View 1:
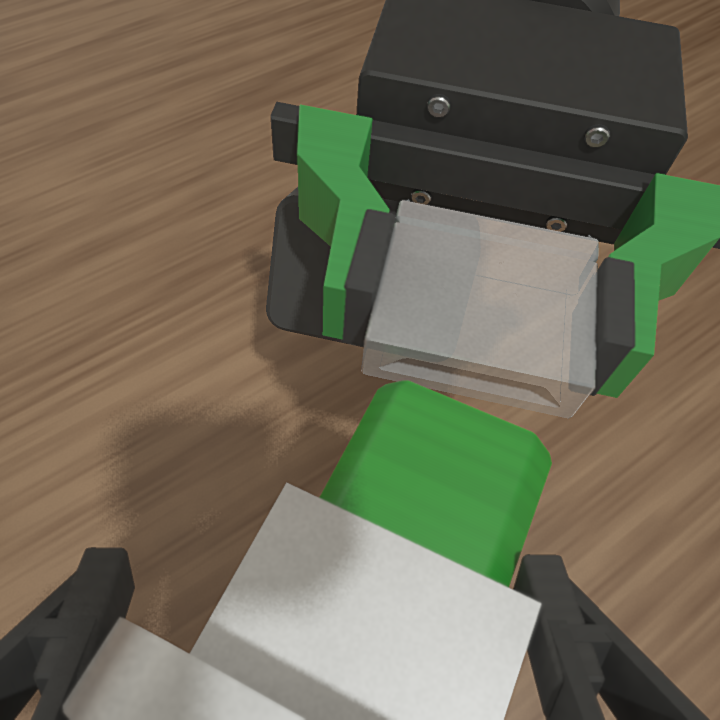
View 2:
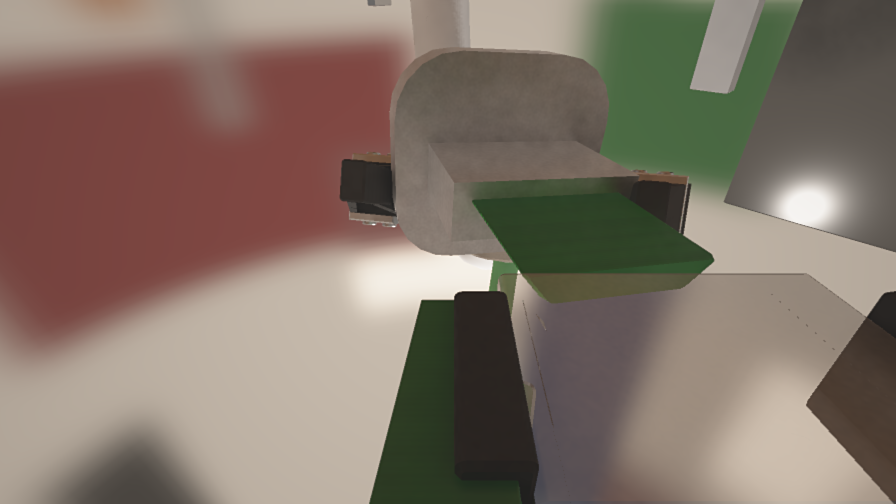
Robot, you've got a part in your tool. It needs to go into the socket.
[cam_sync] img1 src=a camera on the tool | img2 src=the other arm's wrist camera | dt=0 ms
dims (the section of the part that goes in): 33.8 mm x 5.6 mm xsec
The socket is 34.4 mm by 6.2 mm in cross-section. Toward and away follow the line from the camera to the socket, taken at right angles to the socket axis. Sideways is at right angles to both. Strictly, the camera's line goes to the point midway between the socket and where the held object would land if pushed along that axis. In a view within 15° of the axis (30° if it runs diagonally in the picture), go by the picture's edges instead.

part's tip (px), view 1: (466, 412)
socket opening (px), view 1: (471, 380)
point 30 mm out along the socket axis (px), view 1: (449, 539)
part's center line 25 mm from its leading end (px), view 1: (411, 537)
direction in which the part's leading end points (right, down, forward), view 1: [0.44, -0.76, 0.48]
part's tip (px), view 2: (624, 282)
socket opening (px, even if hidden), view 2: (642, 310)
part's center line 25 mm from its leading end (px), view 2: (552, 213)
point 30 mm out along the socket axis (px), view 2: (582, 216)
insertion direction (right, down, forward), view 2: [0.00, 0.52, -0.85]
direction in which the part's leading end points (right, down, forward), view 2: [0.24, 0.51, -0.83]
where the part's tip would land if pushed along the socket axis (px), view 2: (641, 310)
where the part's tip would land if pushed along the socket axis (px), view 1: (471, 380)

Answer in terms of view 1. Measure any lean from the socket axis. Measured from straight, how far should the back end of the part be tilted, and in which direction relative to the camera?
2°, away from the camera

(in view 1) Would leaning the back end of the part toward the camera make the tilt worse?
Yes

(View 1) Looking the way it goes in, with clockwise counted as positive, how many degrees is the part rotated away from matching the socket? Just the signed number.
-3

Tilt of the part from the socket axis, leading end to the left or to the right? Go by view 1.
right

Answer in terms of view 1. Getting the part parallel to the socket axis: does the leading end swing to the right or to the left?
left

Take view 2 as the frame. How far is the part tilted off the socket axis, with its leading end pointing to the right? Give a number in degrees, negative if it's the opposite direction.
11

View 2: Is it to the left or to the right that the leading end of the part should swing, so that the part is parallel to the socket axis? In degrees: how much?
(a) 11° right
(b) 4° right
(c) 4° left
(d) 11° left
d
